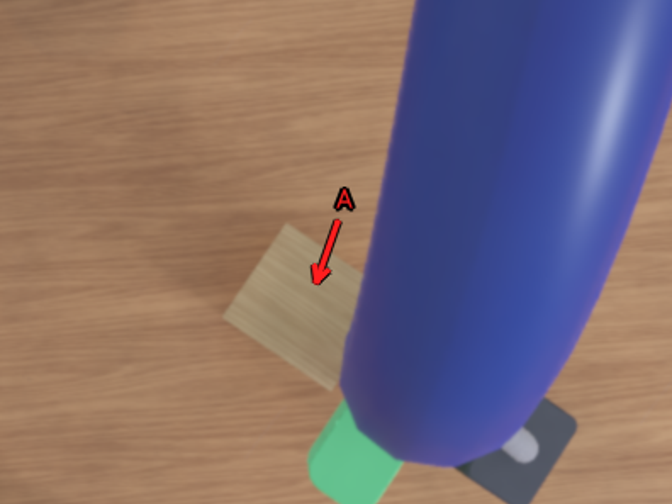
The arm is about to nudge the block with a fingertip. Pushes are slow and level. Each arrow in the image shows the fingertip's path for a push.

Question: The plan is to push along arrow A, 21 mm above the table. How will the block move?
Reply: It slides along with almost no turn.
